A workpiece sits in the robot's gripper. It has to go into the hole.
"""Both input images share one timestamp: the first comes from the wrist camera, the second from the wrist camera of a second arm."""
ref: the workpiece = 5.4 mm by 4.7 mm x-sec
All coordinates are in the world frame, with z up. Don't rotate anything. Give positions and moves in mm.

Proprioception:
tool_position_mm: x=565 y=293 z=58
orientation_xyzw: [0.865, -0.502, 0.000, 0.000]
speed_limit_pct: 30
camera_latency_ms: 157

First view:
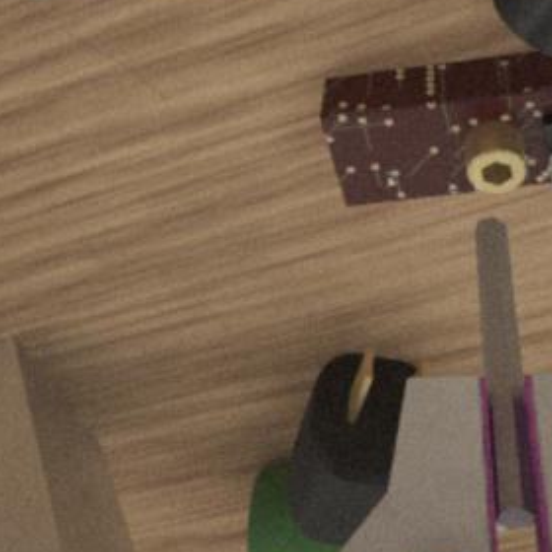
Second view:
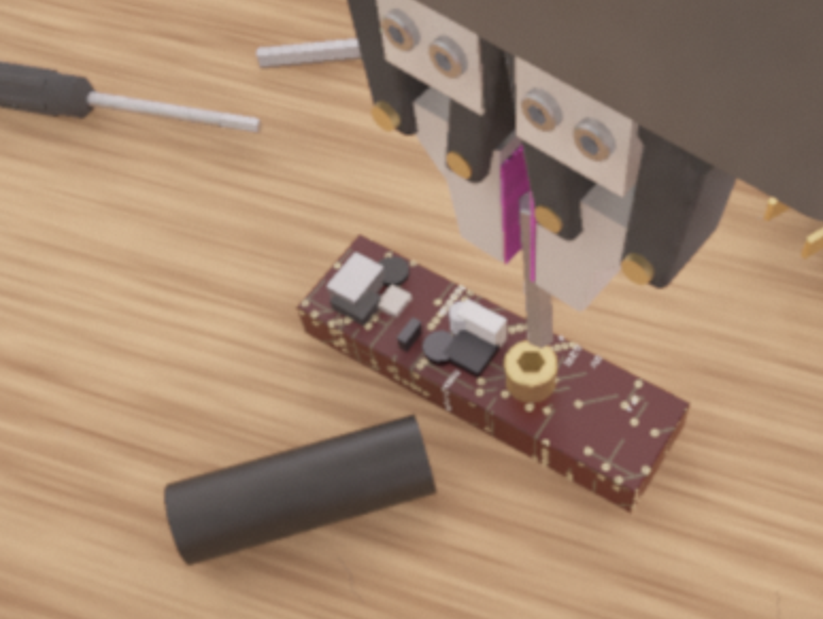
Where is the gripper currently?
x=565 y=293 z=58

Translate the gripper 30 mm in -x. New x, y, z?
x=535 y=293 z=58

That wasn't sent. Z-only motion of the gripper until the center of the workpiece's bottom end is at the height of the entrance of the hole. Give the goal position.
x=565 y=293 z=47
